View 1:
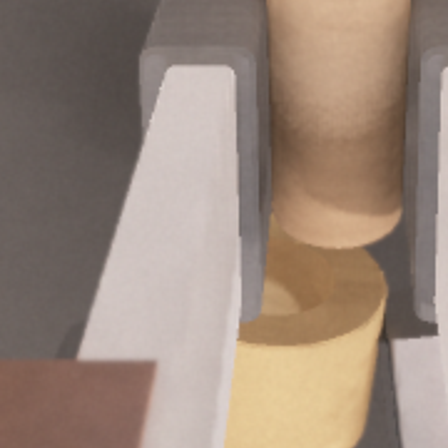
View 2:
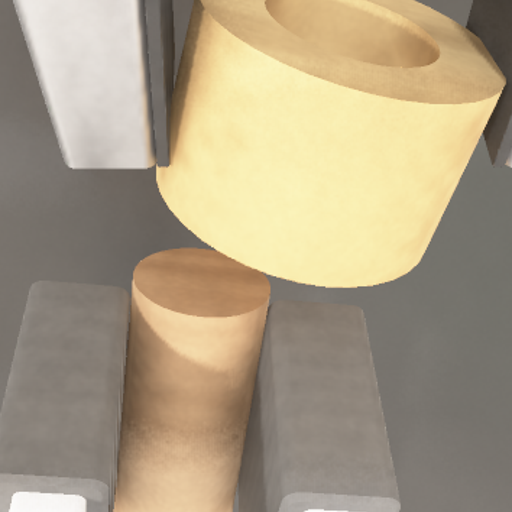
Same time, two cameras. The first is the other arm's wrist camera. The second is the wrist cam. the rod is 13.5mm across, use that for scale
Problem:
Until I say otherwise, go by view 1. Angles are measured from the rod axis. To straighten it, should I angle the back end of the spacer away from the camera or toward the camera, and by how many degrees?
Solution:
Away from the camera, 9 degrees
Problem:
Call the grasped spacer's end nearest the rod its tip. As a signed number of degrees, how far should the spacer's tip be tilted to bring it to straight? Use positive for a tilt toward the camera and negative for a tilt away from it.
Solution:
+9°
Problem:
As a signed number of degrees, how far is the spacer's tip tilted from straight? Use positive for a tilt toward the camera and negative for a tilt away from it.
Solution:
-9°
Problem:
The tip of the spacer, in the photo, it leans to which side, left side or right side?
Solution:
right
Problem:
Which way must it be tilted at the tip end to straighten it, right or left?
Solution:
left
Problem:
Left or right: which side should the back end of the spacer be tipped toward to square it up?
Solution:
Right
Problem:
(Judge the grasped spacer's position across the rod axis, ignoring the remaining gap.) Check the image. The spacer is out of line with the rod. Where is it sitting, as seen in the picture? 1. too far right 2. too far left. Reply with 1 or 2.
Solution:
2
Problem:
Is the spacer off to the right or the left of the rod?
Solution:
It's off to the left.
